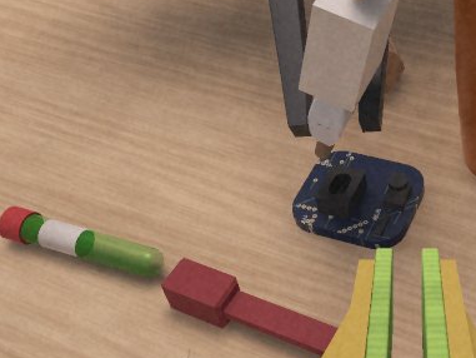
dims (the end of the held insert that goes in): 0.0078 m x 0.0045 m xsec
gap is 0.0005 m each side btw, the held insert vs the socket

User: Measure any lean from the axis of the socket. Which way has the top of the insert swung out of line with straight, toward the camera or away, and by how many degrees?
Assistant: Toward the camera, 10°

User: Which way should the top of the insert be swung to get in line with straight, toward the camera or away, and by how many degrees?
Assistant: Away from the camera, 10°

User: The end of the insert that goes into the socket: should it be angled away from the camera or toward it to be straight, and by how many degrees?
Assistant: Toward the camera, 10°

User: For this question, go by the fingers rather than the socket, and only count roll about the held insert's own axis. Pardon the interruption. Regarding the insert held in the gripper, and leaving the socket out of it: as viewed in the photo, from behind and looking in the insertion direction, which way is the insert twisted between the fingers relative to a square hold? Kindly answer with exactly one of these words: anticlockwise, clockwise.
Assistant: clockwise

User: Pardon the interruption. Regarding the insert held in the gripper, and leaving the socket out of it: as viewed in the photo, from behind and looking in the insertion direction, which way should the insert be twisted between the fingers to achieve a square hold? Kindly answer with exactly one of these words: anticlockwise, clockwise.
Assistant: anticlockwise

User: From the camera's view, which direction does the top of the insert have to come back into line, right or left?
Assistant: Left

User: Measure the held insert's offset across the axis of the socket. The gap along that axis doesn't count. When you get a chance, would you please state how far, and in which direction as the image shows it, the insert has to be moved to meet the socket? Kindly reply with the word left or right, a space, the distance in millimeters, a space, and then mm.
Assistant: right 2.6 mm

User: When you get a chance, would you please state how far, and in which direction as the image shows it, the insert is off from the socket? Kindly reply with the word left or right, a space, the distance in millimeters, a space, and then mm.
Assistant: left 2.6 mm

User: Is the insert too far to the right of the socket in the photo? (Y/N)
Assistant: N

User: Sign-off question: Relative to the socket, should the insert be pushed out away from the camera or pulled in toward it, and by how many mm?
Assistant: In toward the camera, 3.0 mm
